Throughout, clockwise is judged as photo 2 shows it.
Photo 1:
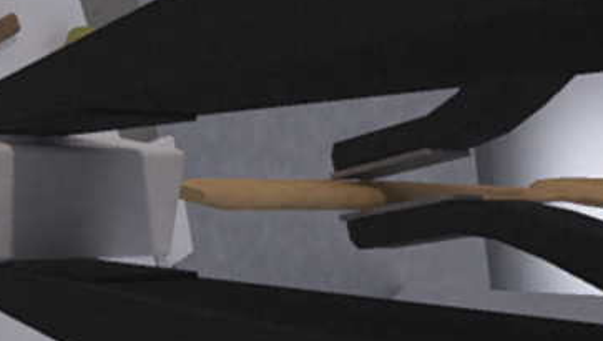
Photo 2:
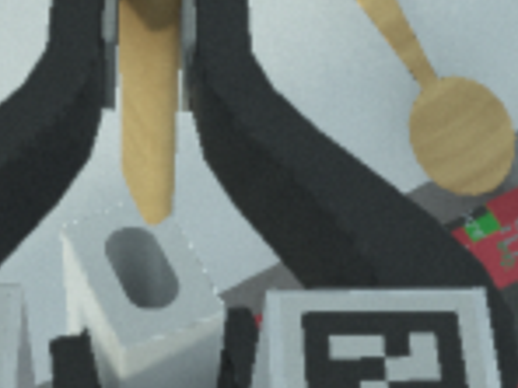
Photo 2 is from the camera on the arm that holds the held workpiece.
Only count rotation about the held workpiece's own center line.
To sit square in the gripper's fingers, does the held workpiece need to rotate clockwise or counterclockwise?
clockwise
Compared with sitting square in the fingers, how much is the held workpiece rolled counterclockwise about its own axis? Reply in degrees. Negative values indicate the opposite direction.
24
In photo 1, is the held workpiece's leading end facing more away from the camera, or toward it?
toward
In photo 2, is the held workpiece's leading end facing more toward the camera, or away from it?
away
